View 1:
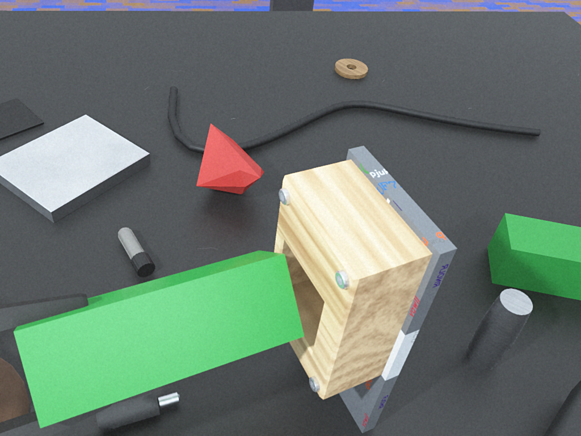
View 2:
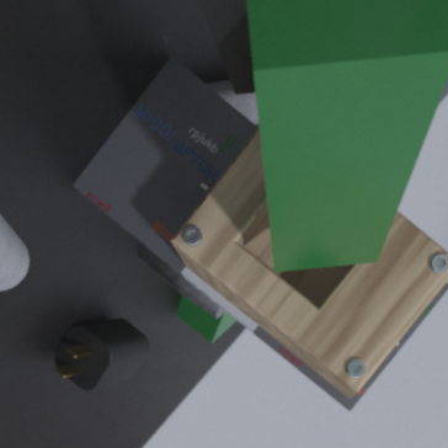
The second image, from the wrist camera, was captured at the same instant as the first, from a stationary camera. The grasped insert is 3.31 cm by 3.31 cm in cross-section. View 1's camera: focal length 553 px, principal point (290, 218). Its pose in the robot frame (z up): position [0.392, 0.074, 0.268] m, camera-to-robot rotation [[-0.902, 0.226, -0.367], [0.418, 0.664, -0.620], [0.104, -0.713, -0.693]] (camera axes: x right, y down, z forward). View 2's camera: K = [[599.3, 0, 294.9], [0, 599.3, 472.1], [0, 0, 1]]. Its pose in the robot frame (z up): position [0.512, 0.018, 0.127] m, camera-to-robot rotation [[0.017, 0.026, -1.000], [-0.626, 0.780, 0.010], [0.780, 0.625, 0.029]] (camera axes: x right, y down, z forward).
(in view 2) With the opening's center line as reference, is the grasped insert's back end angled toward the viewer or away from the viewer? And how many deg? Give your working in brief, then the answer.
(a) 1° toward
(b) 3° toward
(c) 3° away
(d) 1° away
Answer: If it were straight, the grasped insert would be seen about 20° from end-on
It's seen about 23° from end-on
Its back end leans 23 - 20 = 3° away from the viewer, so its tip points toward the viewer
Answer: c
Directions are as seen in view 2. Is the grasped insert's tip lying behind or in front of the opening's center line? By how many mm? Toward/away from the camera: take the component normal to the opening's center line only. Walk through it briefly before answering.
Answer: View 2: tip at (320, 215), opening at (310, 232)
View 1: tip at (280, 290), opening at (296, 295)
Let g be the gap along the axis, d the offset away from view 2's camera, and s the offset to the right in view 2
s ≈ 2.9 mm
In view 2 it looks 5.2 mm out along the axis: 0.33 g + 0.95 d - 0.02 s = 5.2
In view 1 it looks 5.9 mm out along the axis: 0.93 g + 0.33 d - 0.14 s = 5.9
Solving: g = 5.5 mm, d = 3.6 mm
Answer: 3.6 mm behind
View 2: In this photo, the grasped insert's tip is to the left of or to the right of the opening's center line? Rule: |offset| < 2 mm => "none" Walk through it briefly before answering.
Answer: Tip at (320, 215), opening at (310, 232)
Gap along the axis ≈ 5.4 mm
Pushed straight in, it lands at (320, 221)
Its miss has a component of 8.7 px to the right
Scale that way ≈ 3.04 px/mm
Offset = 8.7 / 3.04 = 2.9 mm
Answer: right
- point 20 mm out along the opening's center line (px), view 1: (252, 310)
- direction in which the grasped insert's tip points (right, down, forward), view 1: [0.91, -0.24, 0.34]
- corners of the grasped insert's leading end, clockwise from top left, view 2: (264, 169), (367, 159), (377, 262), (274, 272)
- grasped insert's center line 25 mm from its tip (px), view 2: (324, 177)
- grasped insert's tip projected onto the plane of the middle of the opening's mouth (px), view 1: (291, 286)
